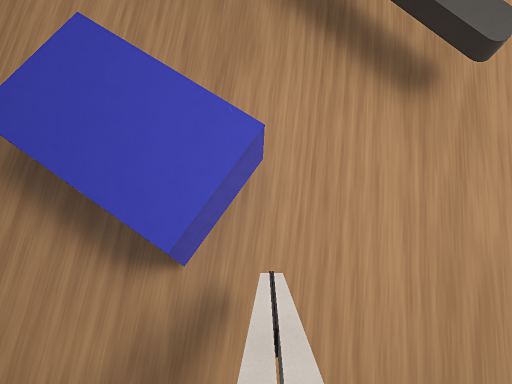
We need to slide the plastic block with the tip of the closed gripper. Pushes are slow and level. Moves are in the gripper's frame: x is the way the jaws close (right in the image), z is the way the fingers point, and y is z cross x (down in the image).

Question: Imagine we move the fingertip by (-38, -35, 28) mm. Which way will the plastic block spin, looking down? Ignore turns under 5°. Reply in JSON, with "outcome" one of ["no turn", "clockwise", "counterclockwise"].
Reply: {"outcome": "no turn"}

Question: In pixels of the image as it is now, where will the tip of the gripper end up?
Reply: (178, 173)

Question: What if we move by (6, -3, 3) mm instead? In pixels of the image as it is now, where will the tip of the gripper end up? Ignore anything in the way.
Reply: (287, 273)

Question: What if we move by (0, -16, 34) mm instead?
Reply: (268, 210)
